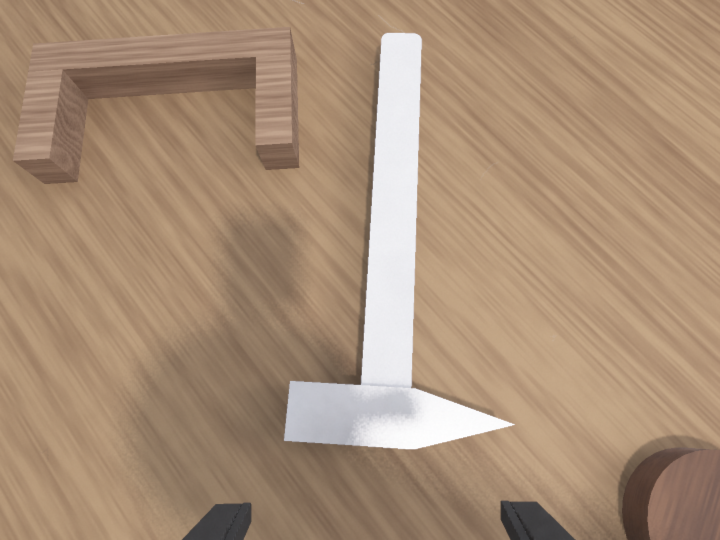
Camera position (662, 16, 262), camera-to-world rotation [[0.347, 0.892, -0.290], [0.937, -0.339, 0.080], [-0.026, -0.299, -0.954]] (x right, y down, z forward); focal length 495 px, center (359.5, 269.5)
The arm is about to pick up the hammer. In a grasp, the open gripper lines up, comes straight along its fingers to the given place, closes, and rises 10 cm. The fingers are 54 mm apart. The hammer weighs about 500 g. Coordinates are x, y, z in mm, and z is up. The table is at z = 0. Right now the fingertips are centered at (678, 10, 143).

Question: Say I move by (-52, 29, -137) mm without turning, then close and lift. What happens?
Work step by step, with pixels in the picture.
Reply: Open fingertips: (338, 343) and (442, 341)
Their height above the table: 6 mm
Way in: clear.
The fingers overlap it by 15 mm from their tips.
Width at the pads: 24 mm
Once gripped, the pads press on it about 5° from head-on.
Weight: about 500 g
Center of mass: (379, 387)
The pads can hold that.
Answer: It's held firmly, and lifts cleanly.
